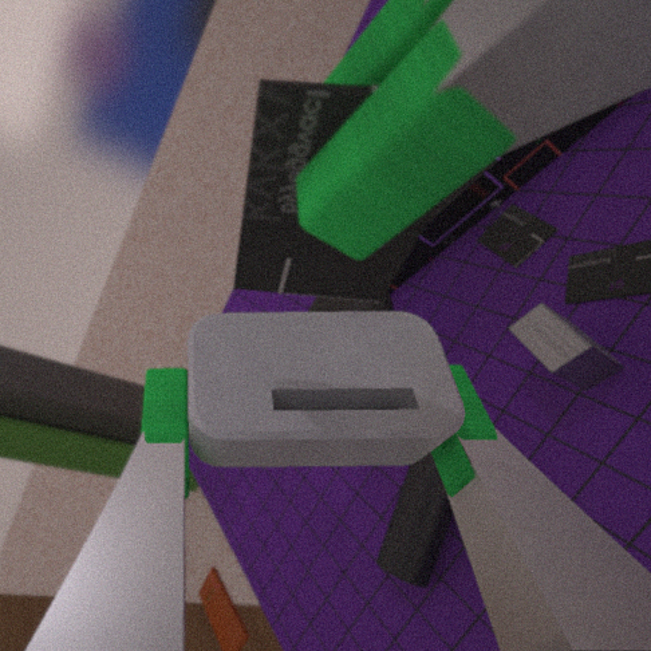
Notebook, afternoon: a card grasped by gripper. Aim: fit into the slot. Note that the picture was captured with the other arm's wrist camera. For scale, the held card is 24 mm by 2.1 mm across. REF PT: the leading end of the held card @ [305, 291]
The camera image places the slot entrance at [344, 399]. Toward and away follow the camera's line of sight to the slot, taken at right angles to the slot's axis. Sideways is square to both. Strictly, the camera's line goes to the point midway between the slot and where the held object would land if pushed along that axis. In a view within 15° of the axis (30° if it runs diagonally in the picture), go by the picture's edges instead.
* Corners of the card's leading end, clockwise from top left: [233, 280], [378, 293], [379, 303], [233, 289]

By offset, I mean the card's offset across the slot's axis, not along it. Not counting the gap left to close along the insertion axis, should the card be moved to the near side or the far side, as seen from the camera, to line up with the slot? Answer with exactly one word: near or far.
near

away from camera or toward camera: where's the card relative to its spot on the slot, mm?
away from camera, 6 mm

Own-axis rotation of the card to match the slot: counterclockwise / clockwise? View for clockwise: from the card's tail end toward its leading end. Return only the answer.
Counterclockwise

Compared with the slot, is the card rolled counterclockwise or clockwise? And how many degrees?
7 degrees clockwise

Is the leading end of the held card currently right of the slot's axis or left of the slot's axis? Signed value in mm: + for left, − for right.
14
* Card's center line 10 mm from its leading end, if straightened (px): [320, 246]
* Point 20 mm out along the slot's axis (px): [384, 336]
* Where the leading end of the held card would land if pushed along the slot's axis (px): [287, 345]

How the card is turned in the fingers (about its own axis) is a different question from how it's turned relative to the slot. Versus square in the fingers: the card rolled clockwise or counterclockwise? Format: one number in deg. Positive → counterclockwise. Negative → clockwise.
-2
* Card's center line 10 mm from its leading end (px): [320, 247]
